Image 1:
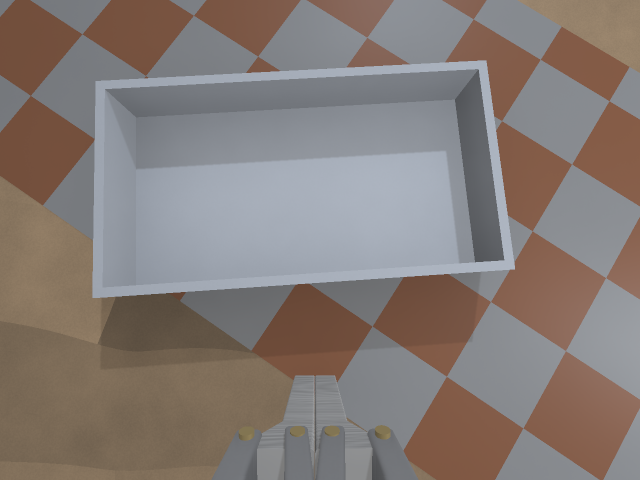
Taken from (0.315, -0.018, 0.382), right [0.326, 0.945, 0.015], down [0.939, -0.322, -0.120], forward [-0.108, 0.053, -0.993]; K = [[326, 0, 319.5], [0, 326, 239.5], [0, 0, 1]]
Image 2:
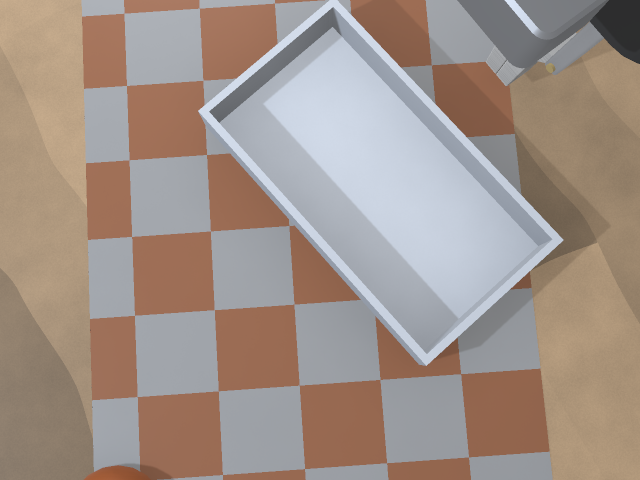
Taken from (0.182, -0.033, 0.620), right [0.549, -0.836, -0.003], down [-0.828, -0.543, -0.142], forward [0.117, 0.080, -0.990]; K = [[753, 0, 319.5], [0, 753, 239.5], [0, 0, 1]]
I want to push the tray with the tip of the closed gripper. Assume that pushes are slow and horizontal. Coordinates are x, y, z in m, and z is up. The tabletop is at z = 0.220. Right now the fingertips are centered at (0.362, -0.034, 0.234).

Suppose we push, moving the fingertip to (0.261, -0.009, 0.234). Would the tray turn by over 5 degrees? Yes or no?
No
